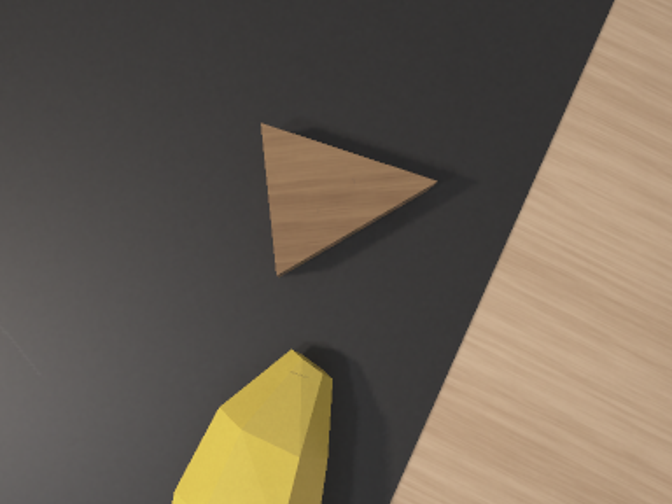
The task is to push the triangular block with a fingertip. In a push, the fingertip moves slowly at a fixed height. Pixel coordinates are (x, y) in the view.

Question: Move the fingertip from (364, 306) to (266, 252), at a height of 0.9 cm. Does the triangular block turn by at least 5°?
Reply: Yes
